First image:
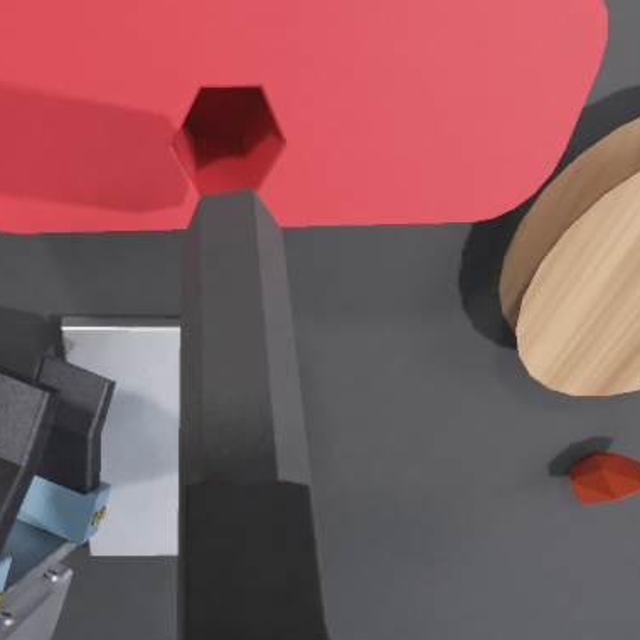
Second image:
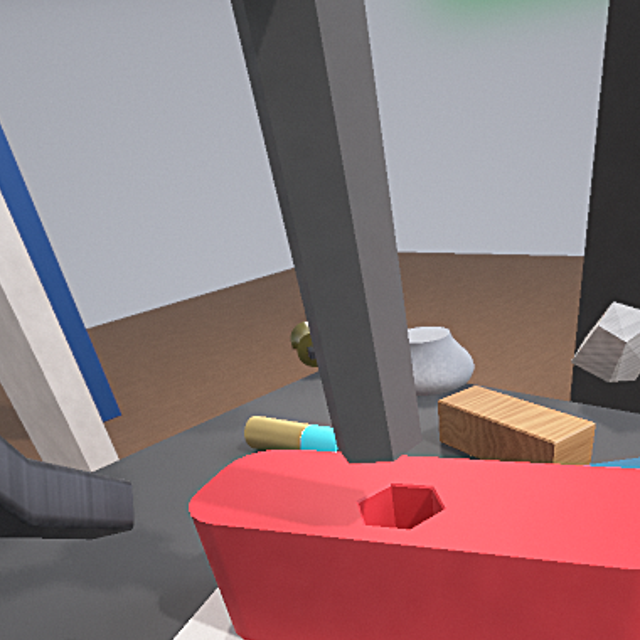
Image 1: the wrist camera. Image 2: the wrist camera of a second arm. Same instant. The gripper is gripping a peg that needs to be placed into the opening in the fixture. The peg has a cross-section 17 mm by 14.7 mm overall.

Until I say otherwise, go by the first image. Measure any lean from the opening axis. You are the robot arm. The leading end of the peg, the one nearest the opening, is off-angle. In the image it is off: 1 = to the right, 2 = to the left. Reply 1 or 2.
1

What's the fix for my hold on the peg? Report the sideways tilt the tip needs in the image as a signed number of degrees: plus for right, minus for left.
-3°

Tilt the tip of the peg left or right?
Left

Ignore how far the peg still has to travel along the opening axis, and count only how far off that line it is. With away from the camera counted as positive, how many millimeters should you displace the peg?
-6.1 mm

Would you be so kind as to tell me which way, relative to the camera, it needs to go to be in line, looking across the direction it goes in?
Toward the camera

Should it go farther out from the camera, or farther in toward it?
Farther in toward the camera, 6.1 mm.

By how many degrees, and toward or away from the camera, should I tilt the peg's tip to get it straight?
2 degrees, away from the camera.

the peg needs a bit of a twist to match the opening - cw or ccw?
cw

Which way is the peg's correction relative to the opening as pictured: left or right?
Right

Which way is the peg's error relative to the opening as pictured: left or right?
Left
